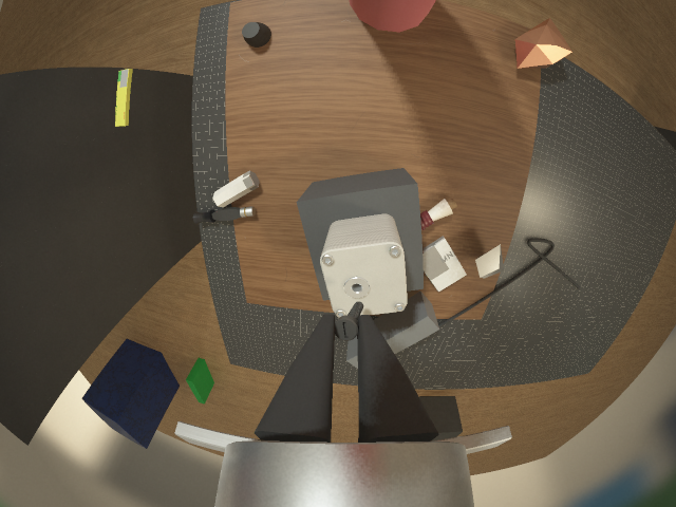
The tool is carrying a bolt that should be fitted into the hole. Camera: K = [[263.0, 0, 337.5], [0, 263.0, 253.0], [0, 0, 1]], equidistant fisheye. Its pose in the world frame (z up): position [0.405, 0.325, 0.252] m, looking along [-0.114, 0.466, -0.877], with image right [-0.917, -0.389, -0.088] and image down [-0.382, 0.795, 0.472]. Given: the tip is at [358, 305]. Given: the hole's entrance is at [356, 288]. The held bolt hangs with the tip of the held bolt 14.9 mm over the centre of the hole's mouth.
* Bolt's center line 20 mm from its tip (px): [352, 317]
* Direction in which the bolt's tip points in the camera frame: [0.23, -0.10, 0.97]
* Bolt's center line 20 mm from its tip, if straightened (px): [357, 329]
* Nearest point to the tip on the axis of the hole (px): [356, 303]
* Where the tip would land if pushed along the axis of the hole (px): [359, 291]
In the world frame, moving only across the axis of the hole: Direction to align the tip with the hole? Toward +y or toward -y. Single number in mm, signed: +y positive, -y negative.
-1.0
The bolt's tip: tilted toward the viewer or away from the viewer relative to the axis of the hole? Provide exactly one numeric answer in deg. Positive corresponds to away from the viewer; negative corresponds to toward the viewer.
22
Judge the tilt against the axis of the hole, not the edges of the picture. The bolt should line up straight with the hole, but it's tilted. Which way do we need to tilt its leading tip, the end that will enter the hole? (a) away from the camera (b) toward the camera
b
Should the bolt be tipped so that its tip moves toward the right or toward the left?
Its tip should move toward the left.
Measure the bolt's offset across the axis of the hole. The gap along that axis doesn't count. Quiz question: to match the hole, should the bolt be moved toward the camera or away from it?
Toward it
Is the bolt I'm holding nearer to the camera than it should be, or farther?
It's farther than it should be.
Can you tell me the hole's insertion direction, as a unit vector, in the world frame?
[0.00, 0.00, -1.00]
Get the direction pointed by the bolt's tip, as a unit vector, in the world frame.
[-0.29, 0.28, -0.92]
